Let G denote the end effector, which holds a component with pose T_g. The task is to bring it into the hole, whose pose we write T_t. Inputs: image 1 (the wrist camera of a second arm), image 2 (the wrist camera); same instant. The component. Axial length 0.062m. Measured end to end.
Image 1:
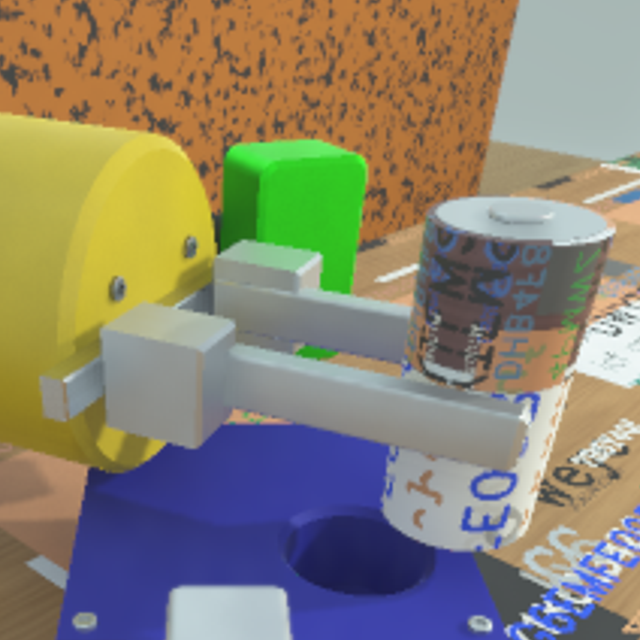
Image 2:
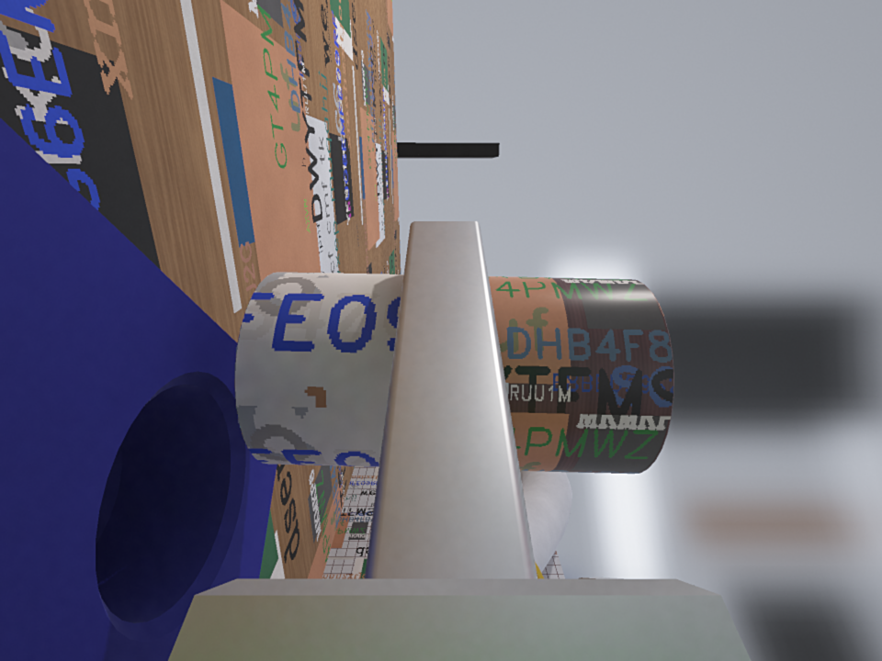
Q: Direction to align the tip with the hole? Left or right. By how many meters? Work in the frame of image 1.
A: Left, 0.020 m
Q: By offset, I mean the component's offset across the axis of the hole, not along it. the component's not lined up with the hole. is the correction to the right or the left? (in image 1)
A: to the left
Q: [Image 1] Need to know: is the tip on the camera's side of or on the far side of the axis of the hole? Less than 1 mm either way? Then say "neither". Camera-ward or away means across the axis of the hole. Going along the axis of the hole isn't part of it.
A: Far side
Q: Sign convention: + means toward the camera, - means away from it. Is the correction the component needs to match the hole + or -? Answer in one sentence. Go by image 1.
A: The correction is +.
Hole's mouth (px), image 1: (356, 547)
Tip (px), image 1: (453, 511)
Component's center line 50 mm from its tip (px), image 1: (505, 281)
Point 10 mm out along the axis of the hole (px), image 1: (362, 510)
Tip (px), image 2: (278, 366)
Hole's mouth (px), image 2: (191, 492)
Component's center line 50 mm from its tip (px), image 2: (563, 372)
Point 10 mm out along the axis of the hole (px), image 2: (255, 493)
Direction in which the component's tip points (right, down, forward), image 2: [-1.00, -0.02, 0.02]
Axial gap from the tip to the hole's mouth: 0.010 m
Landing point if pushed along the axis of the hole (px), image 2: (221, 366)
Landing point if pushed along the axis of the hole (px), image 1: (444, 548)
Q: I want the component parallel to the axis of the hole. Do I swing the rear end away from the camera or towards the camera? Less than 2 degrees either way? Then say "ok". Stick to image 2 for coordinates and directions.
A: ok
